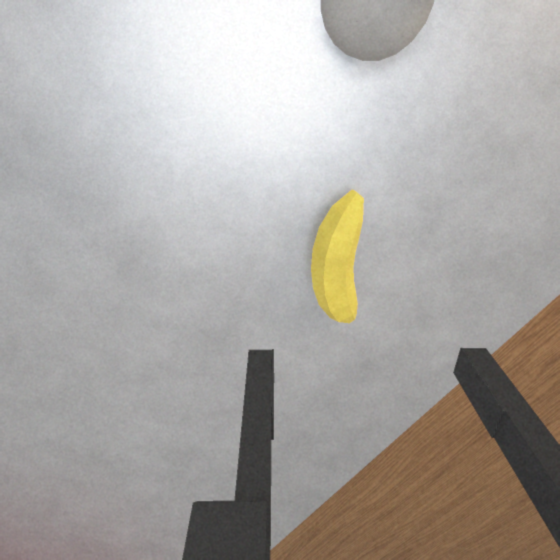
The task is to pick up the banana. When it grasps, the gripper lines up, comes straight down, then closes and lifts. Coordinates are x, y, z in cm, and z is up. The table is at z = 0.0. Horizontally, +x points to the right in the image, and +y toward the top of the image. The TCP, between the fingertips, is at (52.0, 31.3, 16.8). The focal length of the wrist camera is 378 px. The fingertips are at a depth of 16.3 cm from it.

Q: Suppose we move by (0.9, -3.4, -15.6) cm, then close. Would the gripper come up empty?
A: No.

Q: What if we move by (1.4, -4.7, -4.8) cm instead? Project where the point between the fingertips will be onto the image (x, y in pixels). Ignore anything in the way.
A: (363, 367)

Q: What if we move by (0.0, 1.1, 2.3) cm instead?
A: (382, 380)

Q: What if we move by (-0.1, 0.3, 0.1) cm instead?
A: (364, 357)

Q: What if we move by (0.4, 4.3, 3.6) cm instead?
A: (421, 332)

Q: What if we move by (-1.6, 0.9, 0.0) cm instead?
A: (330, 343)

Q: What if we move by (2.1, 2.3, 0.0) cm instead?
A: (423, 316)

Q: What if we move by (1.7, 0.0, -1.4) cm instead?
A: (396, 339)

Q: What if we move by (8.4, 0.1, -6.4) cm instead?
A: (486, 285)
